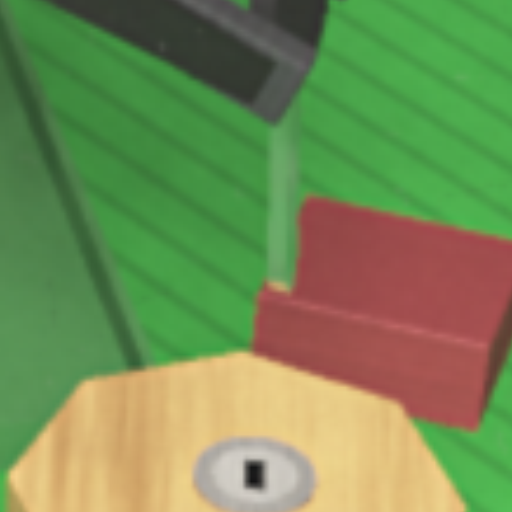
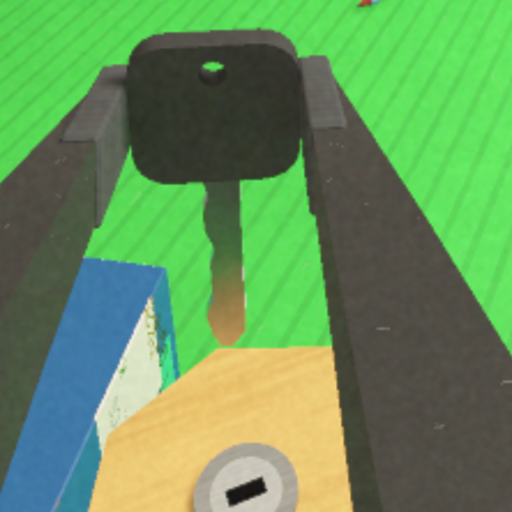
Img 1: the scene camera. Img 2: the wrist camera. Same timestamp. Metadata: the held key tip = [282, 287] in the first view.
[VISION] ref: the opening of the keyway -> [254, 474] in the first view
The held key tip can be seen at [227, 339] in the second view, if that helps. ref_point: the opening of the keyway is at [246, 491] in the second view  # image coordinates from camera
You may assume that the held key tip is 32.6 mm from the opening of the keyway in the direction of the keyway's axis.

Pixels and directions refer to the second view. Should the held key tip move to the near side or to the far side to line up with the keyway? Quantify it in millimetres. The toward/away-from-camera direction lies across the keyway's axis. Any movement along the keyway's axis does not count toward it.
near side, 1.1 mm
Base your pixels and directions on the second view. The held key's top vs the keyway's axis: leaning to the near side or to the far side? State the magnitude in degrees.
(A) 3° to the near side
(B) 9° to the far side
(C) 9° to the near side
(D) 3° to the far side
A
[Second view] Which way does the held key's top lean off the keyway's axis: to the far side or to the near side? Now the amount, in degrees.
near side, 3°
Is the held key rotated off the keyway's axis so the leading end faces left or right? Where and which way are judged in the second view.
left
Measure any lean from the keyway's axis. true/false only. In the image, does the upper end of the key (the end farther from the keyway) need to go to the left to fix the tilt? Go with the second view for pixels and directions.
true
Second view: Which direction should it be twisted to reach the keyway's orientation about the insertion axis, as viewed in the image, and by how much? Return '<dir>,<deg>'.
counterclockwise,17
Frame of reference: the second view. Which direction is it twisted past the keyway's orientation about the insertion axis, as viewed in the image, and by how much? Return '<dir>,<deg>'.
clockwise,17
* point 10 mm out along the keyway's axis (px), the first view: [260, 419]
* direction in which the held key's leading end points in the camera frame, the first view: [0.03, 0.69, 0.72]
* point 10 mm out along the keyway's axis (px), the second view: [241, 448]
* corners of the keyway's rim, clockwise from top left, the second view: [224, 491], [262, 476], [267, 492], [229, 508]
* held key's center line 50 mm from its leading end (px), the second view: [213, 83]
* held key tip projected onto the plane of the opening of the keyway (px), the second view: [242, 486]
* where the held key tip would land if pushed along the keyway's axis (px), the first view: [263, 473]
